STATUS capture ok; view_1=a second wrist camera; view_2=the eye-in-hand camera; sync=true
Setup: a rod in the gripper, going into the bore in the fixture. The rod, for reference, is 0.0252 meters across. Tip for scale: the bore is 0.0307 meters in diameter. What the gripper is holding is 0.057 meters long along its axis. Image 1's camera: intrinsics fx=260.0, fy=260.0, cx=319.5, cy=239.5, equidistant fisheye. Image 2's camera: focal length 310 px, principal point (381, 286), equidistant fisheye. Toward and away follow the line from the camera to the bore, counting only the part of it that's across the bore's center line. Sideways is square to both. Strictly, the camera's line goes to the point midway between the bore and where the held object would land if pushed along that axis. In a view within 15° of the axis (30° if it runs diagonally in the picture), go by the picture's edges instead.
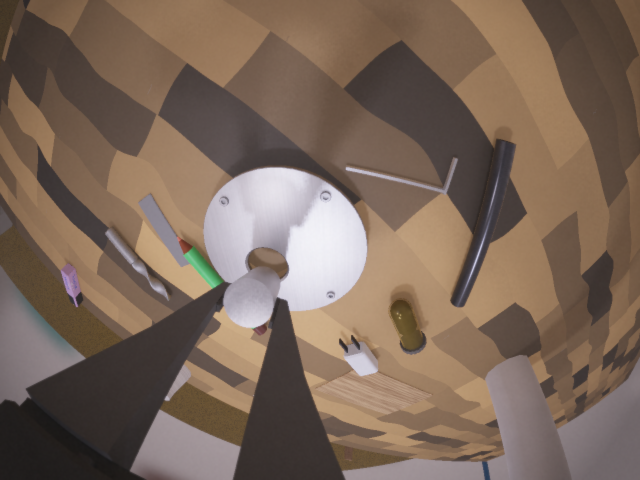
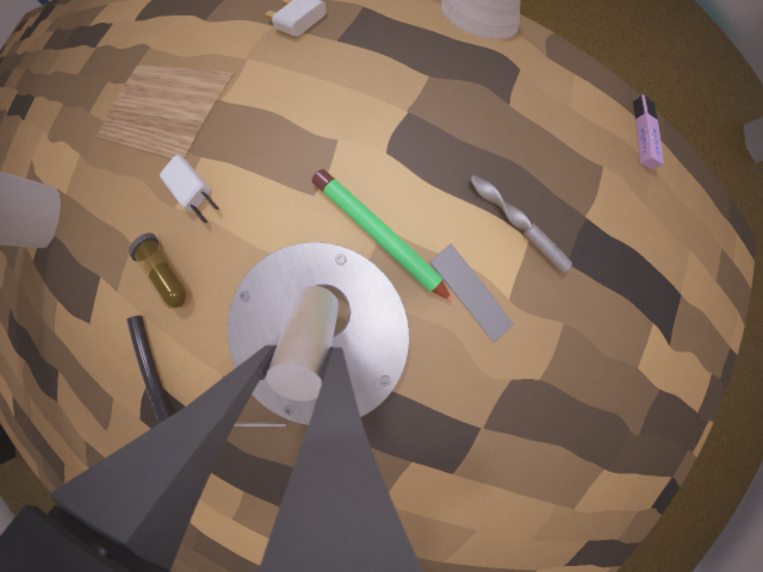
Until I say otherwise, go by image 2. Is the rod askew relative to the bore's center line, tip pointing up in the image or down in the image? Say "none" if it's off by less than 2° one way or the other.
Up
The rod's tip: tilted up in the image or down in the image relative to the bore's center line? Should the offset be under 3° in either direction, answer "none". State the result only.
Up
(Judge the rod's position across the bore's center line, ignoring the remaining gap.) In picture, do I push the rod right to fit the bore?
Yes
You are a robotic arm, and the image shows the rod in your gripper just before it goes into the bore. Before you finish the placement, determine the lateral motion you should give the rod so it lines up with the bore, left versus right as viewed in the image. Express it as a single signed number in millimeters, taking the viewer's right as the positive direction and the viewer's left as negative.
+1 mm
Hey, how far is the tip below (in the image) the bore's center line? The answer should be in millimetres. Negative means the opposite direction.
-5
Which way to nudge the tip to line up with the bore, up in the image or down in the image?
Down
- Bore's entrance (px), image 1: (266, 266)
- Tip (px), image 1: (262, 283)
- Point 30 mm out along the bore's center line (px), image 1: (255, 294)
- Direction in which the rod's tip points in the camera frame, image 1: [-0.09, 0.00, 1.00]
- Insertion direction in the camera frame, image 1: [0.09, -0.51, 0.85]
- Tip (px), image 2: (316, 304)
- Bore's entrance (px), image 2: (323, 311)
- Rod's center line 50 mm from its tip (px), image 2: (298, 370)
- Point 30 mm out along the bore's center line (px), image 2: (313, 316)
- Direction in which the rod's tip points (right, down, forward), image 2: [0.01, -0.54, 0.84]
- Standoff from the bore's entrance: 14 mm
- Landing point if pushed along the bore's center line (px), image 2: (321, 303)
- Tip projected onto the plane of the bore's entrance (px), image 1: (267, 272)
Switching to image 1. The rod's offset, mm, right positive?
2 mm
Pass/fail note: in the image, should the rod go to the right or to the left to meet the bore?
To the left
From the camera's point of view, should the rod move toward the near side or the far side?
Toward the near side.
